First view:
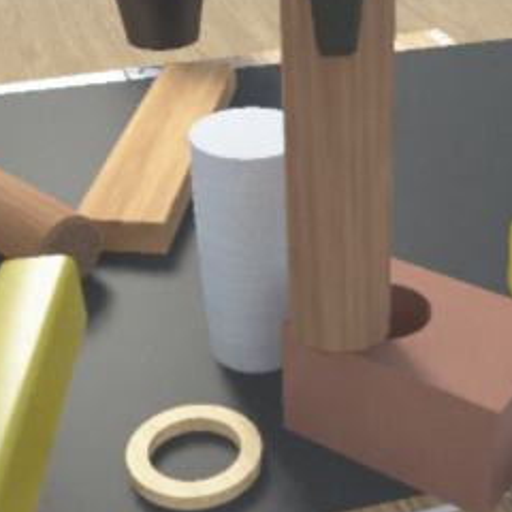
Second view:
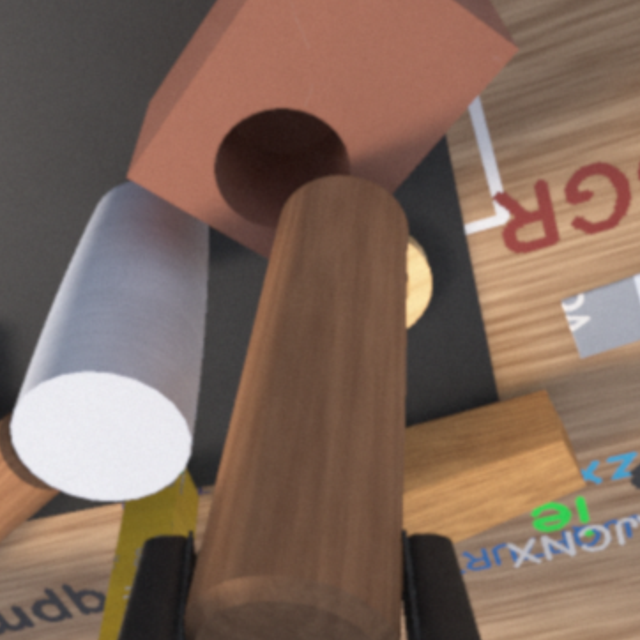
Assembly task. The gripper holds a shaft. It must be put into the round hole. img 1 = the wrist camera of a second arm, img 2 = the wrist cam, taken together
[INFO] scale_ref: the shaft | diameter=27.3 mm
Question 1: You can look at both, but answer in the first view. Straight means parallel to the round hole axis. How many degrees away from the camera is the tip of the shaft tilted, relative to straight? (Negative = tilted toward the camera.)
-6.8°
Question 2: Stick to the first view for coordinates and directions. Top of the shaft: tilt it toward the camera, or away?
Toward
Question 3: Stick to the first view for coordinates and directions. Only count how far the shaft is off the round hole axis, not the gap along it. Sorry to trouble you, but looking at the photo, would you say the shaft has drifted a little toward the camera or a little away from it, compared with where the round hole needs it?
toward
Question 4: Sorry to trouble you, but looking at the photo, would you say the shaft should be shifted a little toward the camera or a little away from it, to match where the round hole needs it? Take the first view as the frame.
away
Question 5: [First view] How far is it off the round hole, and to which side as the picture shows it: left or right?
12 mm to the left
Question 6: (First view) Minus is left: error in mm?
-12 mm
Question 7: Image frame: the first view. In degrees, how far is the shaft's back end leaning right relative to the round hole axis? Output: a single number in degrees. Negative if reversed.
-1.0
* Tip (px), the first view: (339, 332)
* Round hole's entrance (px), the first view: (382, 309)
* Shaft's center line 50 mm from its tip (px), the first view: (338, 158)
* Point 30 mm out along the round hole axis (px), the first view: (386, 217)
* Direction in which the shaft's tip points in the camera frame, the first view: [0.01, 0.90, 0.44]
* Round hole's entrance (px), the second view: (282, 171)
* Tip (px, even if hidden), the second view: (343, 227)
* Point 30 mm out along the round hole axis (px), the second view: (281, 251)
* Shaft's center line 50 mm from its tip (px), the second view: (323, 386)
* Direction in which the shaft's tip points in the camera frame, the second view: [0.13, -0.57, 0.82]
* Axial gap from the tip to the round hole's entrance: 2 mm
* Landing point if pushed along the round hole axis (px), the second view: (343, 223)
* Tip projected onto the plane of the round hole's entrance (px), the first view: (339, 337)
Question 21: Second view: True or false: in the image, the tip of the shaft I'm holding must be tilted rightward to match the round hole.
False
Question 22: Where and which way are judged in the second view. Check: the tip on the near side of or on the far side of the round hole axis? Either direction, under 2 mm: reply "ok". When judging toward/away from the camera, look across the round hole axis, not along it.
Far side
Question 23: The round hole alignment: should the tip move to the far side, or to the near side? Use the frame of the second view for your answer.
Near side
